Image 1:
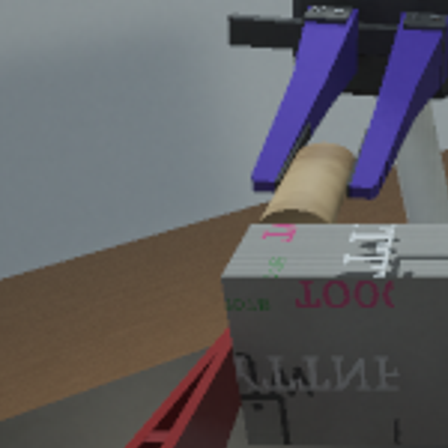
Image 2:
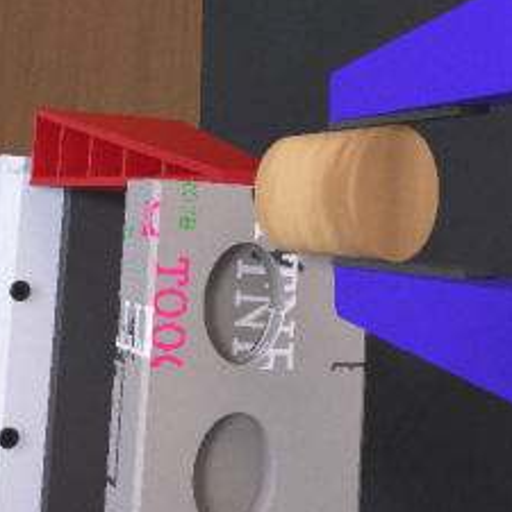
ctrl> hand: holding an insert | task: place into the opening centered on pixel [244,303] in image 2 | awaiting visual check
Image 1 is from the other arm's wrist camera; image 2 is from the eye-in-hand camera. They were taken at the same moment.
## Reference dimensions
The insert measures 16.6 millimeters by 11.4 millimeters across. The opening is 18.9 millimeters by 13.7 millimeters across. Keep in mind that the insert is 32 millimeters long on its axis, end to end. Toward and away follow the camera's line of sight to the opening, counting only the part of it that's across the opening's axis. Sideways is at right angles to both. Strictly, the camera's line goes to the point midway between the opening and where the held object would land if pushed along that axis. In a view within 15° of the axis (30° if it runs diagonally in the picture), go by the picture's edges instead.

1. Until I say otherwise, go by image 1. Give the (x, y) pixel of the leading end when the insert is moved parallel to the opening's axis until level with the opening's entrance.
[269, 285]

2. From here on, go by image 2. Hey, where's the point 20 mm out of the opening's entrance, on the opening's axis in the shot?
[295, 314]

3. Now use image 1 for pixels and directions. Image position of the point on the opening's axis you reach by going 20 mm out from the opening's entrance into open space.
[371, 230]

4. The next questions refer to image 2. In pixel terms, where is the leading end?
[291, 194]

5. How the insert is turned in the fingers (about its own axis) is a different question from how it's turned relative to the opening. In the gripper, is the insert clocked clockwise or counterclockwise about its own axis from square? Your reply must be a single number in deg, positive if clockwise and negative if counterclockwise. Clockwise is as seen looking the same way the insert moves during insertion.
4

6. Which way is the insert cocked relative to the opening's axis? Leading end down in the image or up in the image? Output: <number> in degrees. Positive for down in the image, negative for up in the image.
0

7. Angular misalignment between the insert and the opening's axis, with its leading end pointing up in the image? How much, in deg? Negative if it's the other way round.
0

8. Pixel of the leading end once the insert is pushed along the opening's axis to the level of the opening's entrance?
[245, 194]

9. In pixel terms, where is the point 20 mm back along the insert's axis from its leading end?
[351, 193]

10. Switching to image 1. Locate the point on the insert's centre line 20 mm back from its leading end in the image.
[315, 184]

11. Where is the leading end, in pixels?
[294, 231]

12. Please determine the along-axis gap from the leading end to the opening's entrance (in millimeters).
18.2

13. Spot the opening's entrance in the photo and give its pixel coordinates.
[355, 289]

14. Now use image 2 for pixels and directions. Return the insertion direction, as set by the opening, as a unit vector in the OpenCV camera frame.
[-0.35, 0.11, 0.93]

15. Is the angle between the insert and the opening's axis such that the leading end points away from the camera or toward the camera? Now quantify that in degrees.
0°
